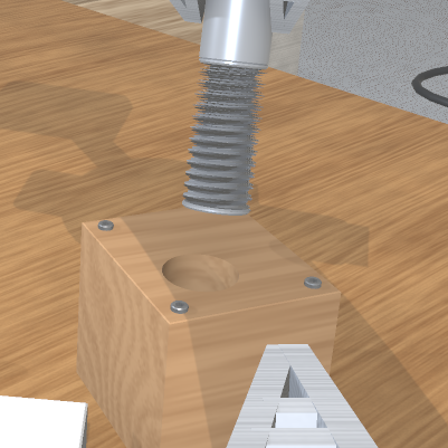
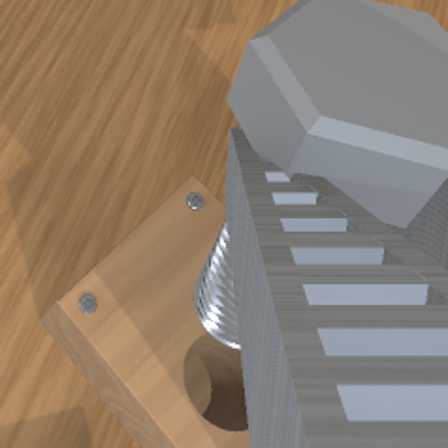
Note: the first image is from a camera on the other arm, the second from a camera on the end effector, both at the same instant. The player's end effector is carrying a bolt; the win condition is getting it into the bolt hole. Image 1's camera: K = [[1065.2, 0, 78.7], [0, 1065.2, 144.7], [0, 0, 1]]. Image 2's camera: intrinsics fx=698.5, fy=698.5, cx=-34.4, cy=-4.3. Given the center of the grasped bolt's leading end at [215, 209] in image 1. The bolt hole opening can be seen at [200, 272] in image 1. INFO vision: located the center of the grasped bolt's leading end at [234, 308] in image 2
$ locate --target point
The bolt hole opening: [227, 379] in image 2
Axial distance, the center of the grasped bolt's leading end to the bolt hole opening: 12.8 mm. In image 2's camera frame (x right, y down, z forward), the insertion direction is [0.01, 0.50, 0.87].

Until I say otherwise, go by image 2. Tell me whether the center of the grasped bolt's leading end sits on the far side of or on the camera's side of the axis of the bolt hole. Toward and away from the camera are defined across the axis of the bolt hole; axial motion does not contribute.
far side
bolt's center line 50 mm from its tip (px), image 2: [300, 195]
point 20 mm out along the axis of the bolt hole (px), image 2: [257, 377]
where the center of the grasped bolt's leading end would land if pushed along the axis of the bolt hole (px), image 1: [211, 249]
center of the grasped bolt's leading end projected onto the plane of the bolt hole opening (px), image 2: [218, 313]
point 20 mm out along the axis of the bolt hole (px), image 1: [206, 206]

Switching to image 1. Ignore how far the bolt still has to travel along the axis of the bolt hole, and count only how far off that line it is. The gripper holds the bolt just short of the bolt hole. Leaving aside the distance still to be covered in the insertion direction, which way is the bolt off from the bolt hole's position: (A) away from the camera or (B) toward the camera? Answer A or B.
A

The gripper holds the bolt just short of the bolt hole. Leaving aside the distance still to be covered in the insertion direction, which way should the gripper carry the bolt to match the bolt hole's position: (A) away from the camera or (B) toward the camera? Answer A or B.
B
